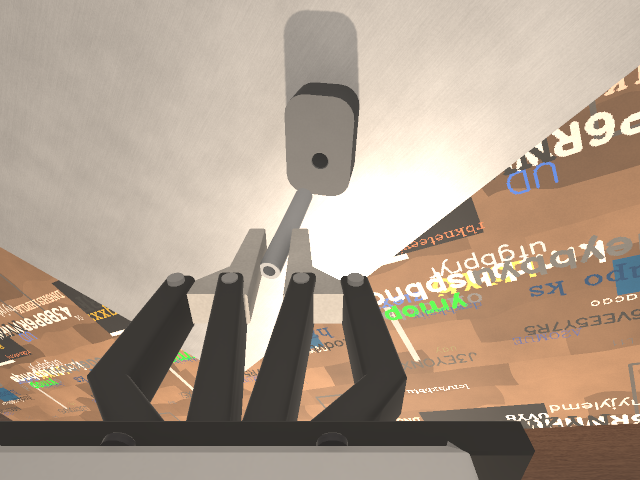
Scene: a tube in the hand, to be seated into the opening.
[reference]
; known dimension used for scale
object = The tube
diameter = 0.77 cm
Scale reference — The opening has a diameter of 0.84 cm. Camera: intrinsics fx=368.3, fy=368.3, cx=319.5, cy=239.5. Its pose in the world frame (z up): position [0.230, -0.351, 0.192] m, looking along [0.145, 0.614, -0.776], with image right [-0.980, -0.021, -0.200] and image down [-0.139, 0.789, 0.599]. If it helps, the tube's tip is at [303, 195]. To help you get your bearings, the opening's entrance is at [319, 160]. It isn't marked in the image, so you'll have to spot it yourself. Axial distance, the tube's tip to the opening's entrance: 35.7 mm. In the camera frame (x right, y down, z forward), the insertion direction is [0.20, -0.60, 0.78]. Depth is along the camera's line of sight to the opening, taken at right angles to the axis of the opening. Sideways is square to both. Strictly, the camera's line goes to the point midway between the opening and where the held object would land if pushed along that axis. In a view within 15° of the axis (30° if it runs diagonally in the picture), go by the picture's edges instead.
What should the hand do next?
It's lined up and straight, so guide it straight in.

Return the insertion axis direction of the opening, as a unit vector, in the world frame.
[0.00, 0.00, -1.00]

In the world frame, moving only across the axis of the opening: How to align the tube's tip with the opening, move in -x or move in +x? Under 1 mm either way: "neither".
neither

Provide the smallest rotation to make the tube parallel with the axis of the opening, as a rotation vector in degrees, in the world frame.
[0, 0, 0]

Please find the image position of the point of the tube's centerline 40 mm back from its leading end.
[277, 253]

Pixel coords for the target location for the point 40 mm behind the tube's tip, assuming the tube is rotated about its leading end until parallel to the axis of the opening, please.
[277, 253]

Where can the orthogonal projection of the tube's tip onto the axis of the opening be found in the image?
[303, 196]

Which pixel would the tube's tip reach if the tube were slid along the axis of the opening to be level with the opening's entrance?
[320, 160]

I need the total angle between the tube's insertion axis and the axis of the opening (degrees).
0°
